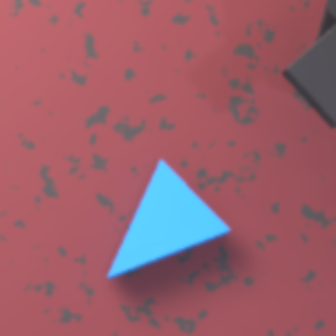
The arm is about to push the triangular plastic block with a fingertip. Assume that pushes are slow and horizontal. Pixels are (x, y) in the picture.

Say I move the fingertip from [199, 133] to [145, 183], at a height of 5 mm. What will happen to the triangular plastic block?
It slides, and turns counterclockwise by about 35° (seen from above).
